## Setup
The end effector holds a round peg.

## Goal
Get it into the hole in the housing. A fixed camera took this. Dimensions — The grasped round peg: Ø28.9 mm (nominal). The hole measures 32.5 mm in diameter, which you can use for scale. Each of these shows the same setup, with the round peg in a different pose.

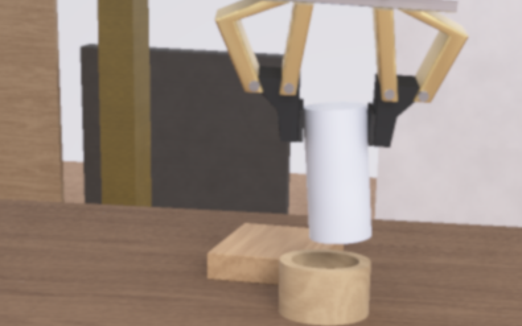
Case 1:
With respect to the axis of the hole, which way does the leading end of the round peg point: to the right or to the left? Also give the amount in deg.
5° right

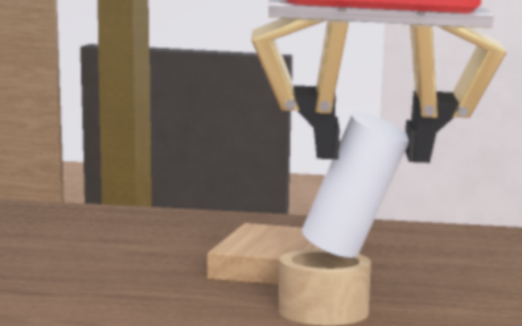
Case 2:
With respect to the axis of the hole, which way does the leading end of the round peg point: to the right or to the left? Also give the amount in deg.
20° left

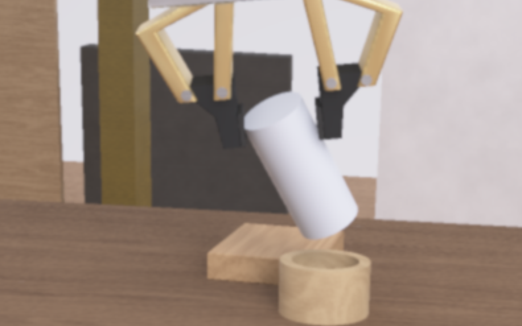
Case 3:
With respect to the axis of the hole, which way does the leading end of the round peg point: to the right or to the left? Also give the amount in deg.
26° right

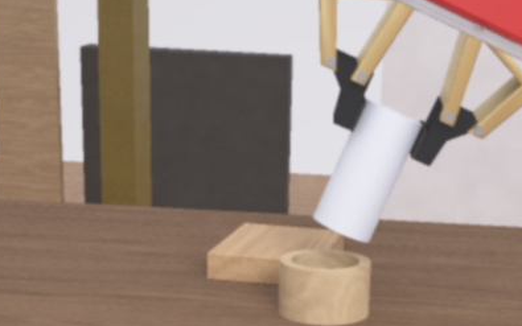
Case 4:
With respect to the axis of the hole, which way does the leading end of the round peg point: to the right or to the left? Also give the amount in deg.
22° left

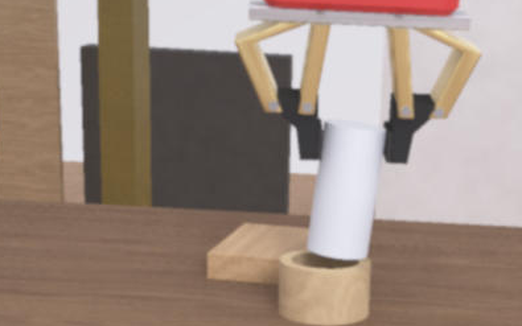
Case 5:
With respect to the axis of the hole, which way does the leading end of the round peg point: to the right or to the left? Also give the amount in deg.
6° left

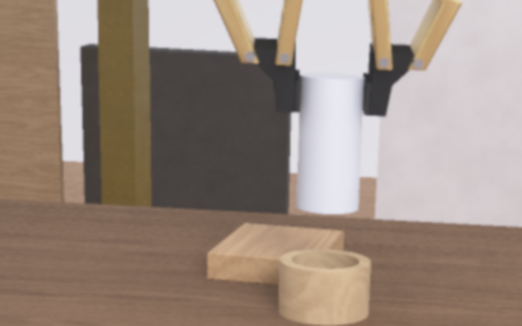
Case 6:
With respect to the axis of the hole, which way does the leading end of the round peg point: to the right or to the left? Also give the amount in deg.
0°

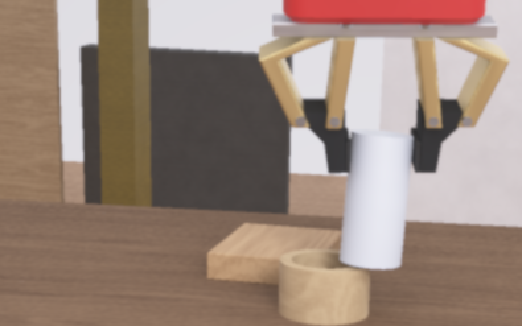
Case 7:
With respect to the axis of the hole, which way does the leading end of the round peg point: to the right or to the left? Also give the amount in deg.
3° left
